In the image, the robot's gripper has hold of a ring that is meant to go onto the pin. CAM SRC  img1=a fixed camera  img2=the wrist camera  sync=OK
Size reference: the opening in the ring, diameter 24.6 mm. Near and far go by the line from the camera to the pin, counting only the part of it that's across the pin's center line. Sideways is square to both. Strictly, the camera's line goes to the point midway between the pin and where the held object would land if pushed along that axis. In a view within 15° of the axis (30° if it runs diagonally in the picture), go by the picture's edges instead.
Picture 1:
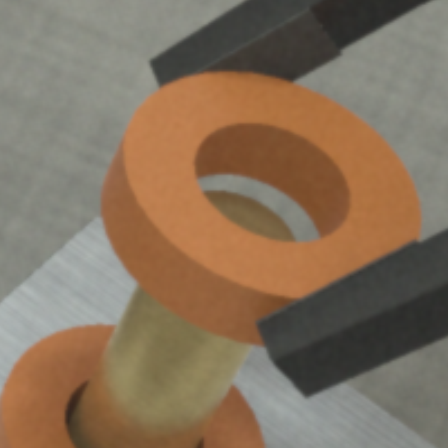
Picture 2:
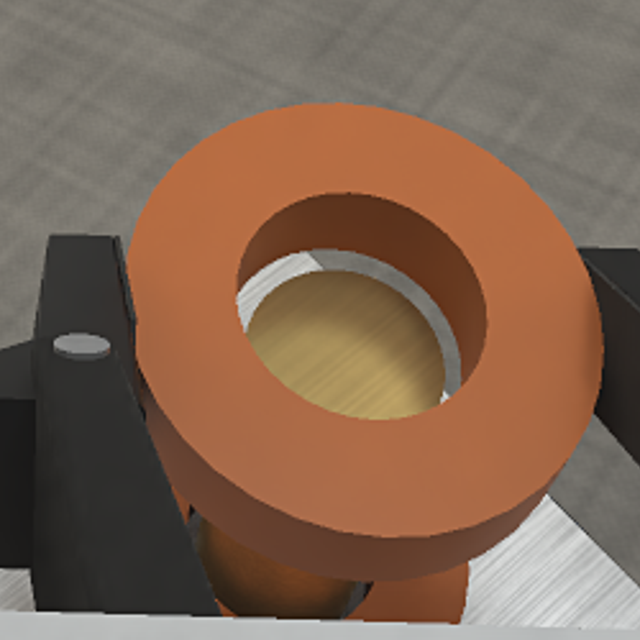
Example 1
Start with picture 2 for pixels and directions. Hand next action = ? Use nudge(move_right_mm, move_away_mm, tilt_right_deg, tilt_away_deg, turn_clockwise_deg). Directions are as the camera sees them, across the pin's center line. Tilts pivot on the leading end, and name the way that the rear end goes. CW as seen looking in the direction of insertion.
nudge(0.4, 1.0, 0, 0, 0)
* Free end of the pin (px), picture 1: [233, 240]
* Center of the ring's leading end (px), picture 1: [245, 233]
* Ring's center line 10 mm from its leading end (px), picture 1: [267, 190]
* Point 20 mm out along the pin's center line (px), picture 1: [279, 154]
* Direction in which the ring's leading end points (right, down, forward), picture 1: [-0.14, 0.62, 0.77]
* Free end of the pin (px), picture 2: [344, 359]
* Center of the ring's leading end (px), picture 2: [341, 354]
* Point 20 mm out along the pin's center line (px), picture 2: [376, 267]
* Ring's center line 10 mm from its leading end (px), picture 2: [357, 310]
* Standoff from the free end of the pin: 2.6 mm
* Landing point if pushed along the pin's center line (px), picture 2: [337, 365]
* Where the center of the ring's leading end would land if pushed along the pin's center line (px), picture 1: [239, 243]
